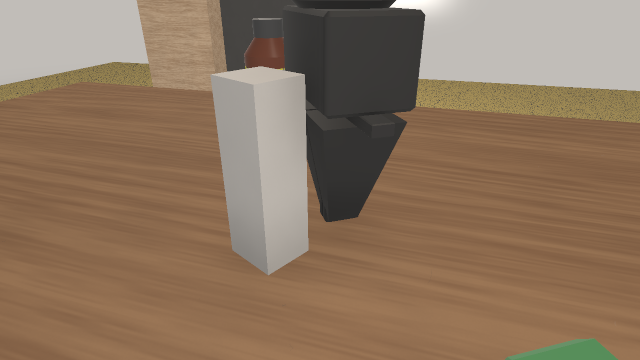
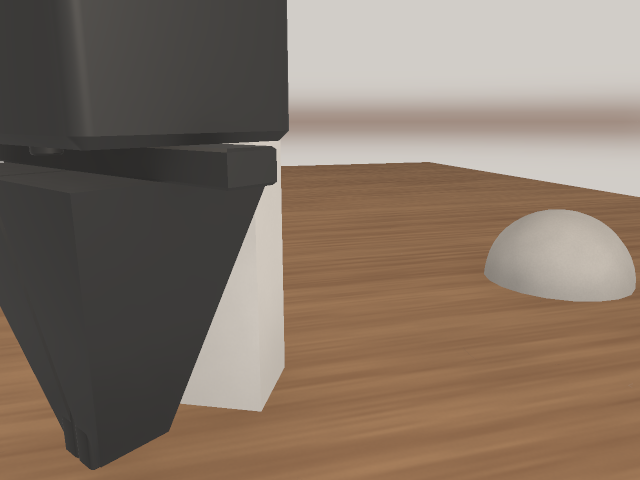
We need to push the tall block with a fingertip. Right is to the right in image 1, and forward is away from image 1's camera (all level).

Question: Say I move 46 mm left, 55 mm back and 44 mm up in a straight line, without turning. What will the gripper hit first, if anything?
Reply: The tall block
